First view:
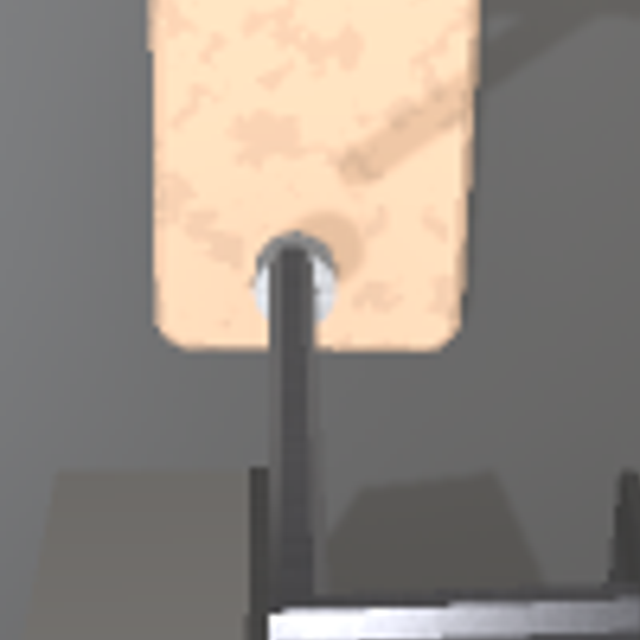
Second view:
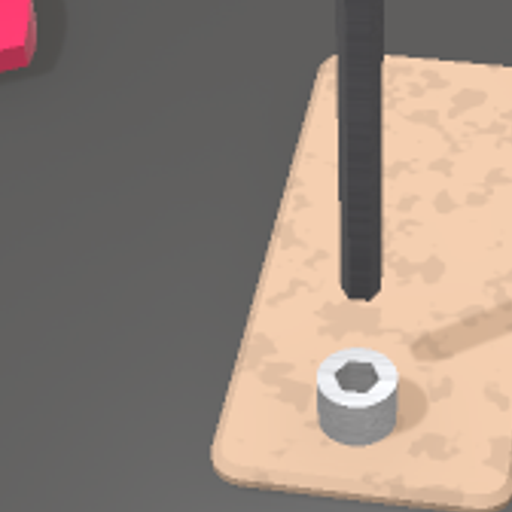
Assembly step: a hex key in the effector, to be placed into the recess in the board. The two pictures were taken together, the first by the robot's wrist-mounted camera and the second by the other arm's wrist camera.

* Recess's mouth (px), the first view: (295, 292)
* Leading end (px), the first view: (292, 261)
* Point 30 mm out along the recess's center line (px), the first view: (299, 433)
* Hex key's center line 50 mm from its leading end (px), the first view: (297, 530)
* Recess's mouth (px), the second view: (357, 376)
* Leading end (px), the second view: (361, 289)
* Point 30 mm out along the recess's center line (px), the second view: (355, 133)
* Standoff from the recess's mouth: 6 mm
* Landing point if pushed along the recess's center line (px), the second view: (361, 335)
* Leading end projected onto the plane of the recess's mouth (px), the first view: (291, 236)
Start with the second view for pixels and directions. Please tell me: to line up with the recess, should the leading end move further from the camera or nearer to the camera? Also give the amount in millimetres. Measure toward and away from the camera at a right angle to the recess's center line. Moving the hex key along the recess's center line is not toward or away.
Nearer, 6 mm
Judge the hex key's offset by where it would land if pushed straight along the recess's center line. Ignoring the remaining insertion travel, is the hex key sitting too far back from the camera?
Yes.
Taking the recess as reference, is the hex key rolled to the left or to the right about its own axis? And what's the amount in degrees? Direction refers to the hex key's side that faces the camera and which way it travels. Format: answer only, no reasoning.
Right, 3°
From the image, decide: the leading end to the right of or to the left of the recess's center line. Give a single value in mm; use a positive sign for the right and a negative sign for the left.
0
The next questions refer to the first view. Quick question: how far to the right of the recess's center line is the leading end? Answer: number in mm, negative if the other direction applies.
0
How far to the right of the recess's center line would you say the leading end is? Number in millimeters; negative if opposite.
0
